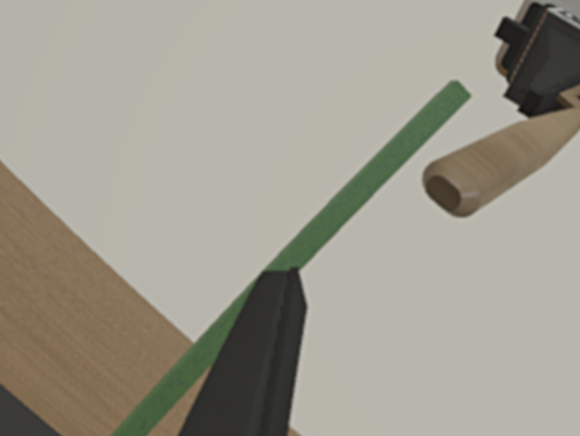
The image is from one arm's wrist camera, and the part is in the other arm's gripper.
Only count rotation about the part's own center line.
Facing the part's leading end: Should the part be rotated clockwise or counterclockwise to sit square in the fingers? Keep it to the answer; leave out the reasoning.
Counterclockwise
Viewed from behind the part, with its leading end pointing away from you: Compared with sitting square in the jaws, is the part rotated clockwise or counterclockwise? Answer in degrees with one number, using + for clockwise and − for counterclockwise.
-10
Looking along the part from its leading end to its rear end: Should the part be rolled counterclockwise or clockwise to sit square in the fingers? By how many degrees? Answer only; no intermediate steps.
10° counterclockwise
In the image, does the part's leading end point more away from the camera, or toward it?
Toward
